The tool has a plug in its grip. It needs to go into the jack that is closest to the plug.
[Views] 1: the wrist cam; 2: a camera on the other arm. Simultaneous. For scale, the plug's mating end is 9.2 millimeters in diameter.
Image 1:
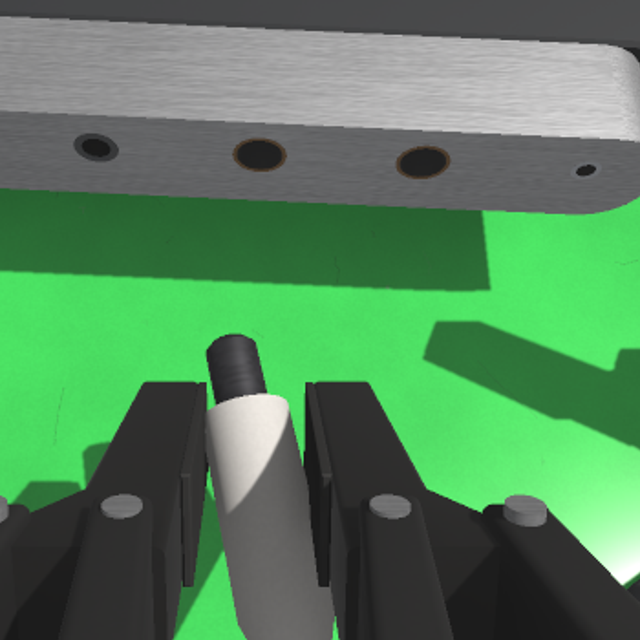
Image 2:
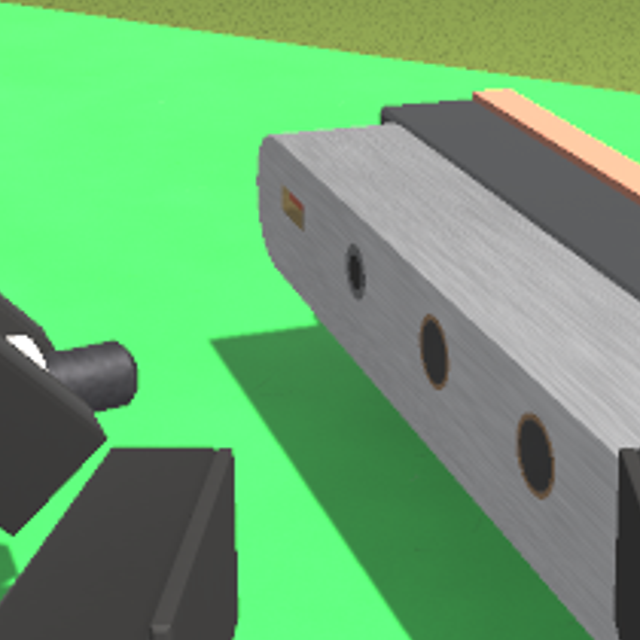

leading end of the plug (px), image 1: (229, 342)
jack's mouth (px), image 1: (259, 155)
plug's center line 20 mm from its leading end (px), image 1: (251, 446)
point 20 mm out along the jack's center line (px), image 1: (255, 237)
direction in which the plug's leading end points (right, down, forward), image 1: [-0.20, -0.85, 0.48]
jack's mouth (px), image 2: (434, 352)
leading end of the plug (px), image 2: (128, 371)
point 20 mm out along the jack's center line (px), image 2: (302, 371)
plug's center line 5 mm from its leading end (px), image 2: (94, 378)
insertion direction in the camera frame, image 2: [0.93, -0.13, 0.36]
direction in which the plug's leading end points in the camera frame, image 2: [0.81, -0.17, 0.56]
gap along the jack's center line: 43.6 mm
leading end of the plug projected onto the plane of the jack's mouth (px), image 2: (424, 329)
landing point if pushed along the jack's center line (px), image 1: (241, 148)

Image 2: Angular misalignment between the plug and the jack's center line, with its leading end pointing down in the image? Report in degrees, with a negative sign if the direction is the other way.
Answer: -4

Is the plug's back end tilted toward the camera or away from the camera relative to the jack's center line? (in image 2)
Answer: toward

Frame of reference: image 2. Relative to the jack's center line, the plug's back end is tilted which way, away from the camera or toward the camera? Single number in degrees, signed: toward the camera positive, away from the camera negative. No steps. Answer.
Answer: +13

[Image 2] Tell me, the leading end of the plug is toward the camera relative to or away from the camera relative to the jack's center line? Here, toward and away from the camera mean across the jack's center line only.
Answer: away

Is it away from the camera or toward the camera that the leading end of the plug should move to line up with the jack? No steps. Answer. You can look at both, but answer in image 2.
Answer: toward

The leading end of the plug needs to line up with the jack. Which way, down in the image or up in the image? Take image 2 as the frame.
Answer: down

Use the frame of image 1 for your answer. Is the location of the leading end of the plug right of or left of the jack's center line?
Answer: left

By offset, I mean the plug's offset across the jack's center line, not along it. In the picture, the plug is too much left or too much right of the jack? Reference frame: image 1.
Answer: Too much left
